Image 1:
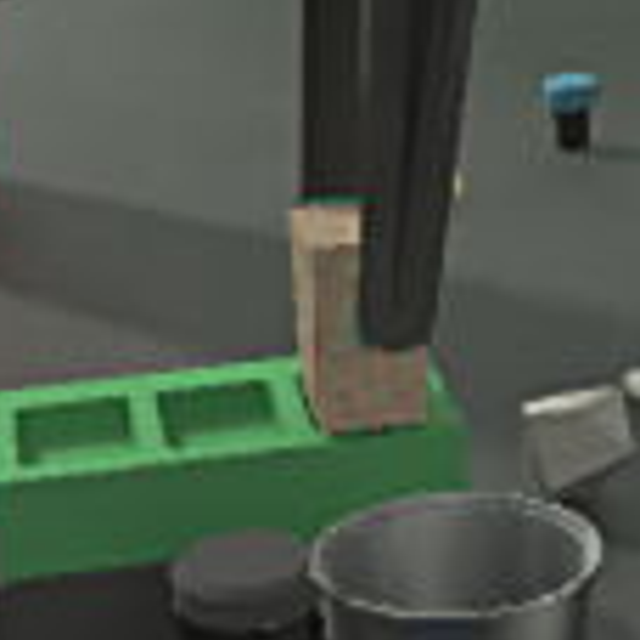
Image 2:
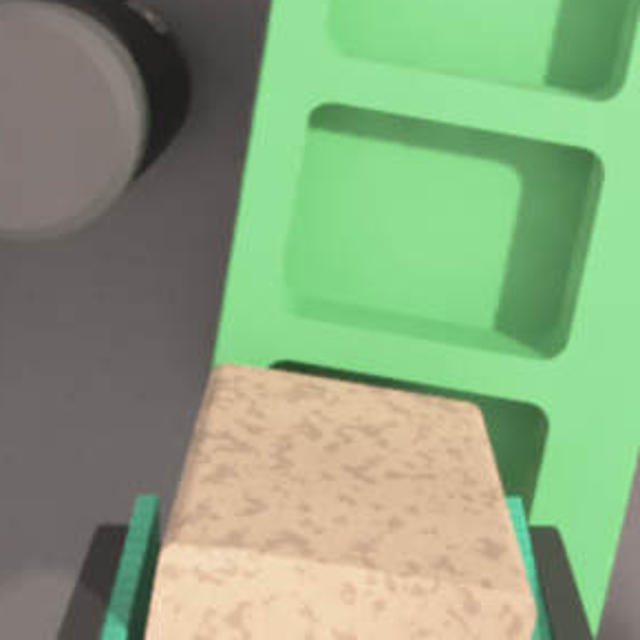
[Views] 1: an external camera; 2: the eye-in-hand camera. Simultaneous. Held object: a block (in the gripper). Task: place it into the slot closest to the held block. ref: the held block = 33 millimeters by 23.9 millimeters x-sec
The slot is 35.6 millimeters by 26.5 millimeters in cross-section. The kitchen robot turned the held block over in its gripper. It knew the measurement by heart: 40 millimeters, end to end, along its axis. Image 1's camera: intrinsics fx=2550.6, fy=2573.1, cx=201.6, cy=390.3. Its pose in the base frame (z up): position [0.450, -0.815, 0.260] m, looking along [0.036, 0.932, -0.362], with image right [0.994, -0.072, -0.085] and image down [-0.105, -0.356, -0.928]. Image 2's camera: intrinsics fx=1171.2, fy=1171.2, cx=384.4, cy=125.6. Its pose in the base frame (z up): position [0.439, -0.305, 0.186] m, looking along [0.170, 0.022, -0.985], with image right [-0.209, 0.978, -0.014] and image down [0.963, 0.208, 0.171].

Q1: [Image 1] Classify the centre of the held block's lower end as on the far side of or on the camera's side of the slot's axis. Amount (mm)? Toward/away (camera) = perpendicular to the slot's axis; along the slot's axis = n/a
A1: camera's side, 7.3 mm

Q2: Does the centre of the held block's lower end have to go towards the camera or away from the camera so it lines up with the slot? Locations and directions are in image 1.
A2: away

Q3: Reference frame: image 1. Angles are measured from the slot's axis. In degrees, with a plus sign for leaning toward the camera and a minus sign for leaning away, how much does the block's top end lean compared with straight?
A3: -3°

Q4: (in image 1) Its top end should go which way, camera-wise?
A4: Toward the camera.

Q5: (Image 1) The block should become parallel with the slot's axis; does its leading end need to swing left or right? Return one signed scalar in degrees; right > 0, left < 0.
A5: 0

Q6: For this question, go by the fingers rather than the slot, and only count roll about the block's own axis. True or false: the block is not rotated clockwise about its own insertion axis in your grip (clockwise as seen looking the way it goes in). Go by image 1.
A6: False

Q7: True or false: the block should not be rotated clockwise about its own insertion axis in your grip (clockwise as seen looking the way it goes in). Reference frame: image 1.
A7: True
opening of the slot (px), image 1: (362, 396)
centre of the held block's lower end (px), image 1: (365, 402)
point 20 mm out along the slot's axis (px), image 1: (356, 310)
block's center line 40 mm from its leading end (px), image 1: (352, 223)
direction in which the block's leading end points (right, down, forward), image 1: [0.09, 0.95, 0.31]
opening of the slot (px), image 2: (390, 481)
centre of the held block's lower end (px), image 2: (331, 474)
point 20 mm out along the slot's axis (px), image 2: (388, 570)
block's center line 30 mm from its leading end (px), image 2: (329, 621)
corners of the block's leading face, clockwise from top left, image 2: (213, 360), (484, 405), (445, 583), (181, 542)
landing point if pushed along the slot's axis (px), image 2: (332, 469)
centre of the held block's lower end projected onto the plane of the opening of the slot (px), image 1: (366, 408)

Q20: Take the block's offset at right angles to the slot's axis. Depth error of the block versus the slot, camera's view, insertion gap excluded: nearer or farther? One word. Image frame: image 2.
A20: nearer
